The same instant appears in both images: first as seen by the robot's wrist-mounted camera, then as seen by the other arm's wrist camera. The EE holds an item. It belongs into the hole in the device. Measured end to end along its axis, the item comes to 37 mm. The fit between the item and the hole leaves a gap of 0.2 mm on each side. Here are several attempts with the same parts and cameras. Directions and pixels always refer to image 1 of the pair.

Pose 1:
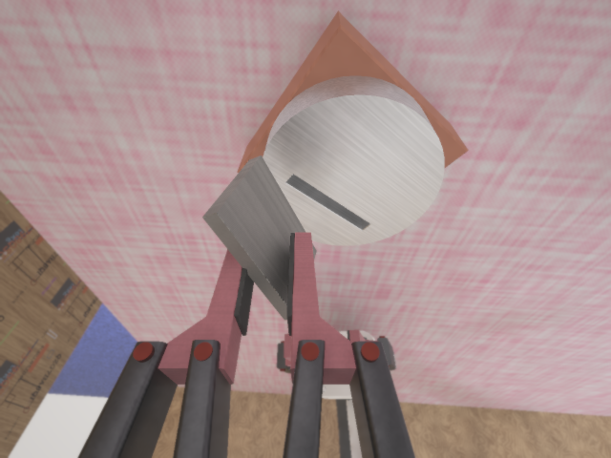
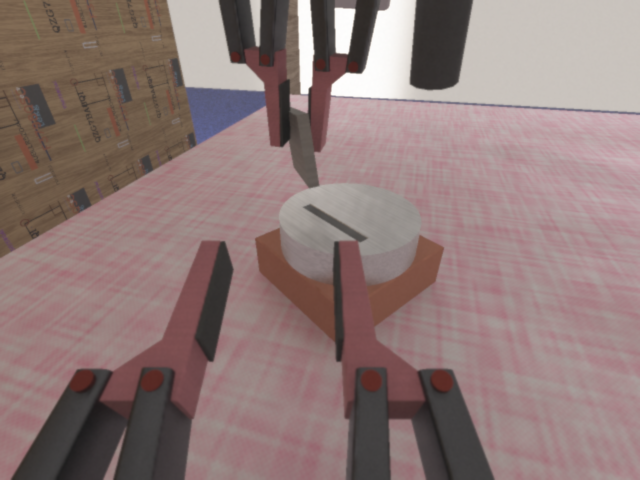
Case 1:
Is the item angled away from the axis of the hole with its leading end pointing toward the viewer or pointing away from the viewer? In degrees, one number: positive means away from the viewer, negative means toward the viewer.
5
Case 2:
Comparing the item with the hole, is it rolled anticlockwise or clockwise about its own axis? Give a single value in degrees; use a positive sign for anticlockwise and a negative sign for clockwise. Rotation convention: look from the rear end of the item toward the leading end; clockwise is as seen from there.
-26
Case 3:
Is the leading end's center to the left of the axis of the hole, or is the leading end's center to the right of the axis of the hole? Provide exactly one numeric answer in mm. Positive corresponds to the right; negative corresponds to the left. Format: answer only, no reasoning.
-20.3
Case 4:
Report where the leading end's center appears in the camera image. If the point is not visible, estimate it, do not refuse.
(286, 209)
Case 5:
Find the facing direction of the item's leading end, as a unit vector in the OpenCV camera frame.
[0.22, -0.63, 0.75]

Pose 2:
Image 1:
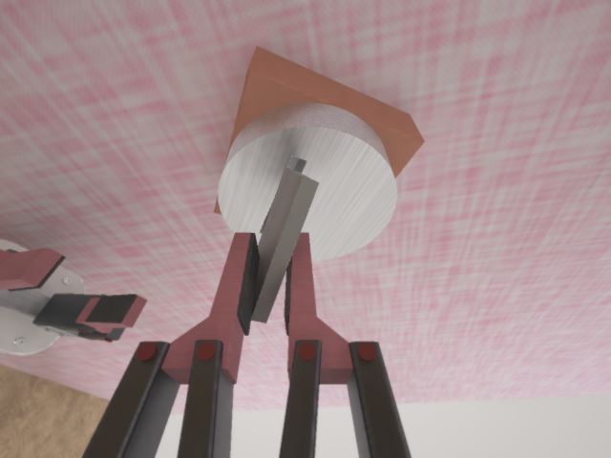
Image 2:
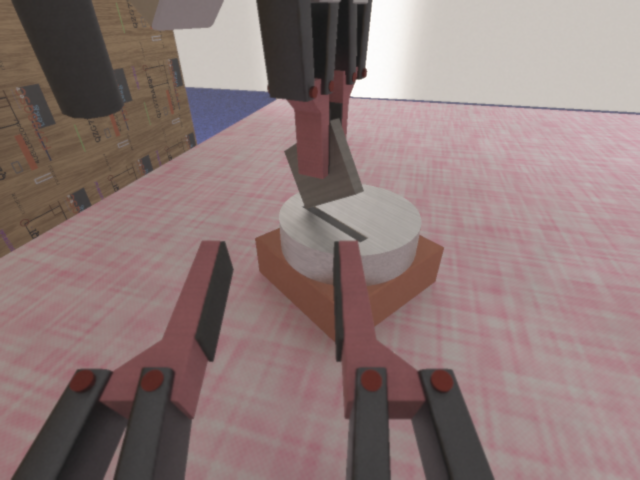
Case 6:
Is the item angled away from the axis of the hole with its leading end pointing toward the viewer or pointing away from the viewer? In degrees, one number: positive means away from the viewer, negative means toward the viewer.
32
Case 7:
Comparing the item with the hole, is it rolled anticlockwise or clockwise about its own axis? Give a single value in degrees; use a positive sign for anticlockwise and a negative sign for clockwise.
-2
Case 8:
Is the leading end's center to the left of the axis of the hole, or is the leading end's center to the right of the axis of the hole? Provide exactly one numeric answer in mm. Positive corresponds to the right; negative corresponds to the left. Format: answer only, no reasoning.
-2.5
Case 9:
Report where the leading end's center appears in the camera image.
(272, 224)
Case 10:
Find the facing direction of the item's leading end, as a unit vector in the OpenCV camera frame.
[-0.20, -0.28, 0.94]

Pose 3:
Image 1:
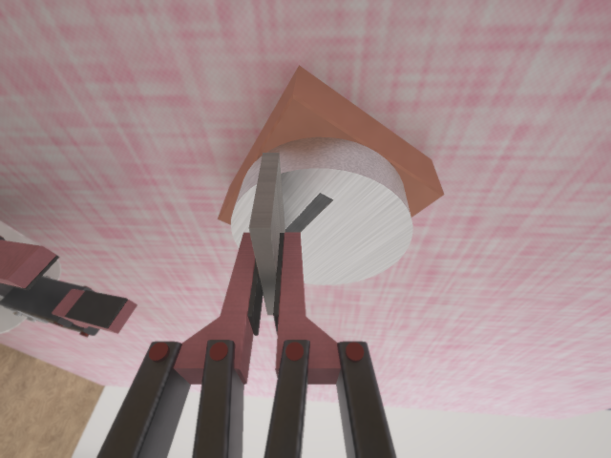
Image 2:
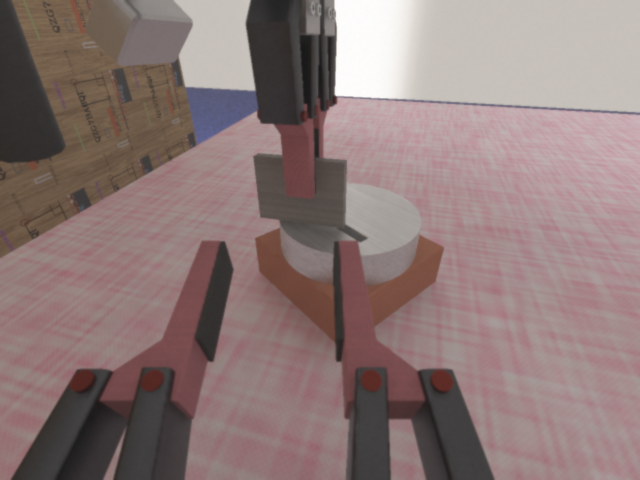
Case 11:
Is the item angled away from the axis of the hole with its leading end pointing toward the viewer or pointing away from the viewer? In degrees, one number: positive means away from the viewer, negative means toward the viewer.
3
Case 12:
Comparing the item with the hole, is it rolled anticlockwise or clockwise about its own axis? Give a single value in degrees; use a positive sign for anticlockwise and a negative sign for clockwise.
32
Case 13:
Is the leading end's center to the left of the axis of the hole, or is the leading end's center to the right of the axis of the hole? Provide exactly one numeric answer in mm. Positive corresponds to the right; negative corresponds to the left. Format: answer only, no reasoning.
-9.5
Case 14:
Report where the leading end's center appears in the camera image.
(276, 205)
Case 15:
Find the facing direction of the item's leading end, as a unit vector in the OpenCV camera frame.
[0.00, -0.73, 0.68]

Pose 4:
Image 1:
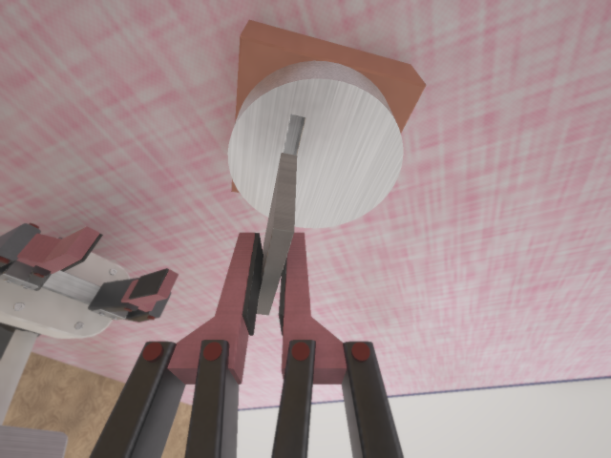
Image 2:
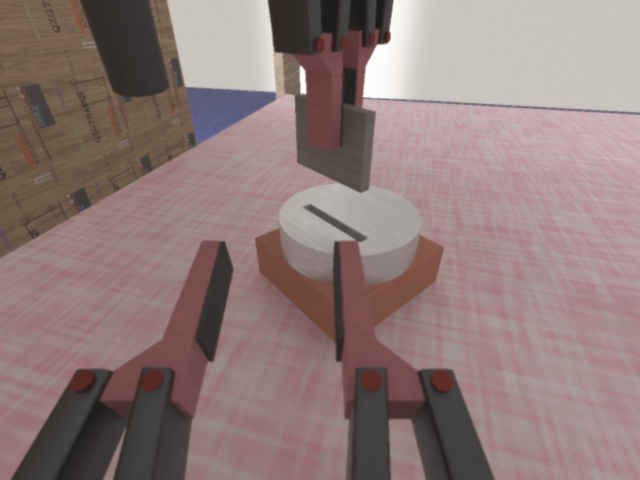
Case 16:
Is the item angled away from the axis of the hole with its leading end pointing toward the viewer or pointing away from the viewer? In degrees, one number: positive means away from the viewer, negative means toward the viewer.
0
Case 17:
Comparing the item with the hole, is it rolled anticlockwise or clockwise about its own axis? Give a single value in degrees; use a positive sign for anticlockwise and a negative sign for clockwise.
0
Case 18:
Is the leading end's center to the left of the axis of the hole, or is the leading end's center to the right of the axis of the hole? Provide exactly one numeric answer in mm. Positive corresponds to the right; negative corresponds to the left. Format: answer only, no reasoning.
-2.7
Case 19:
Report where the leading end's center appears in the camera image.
(278, 205)
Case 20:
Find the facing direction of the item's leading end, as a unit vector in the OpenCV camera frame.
[0.00, -0.73, 0.68]
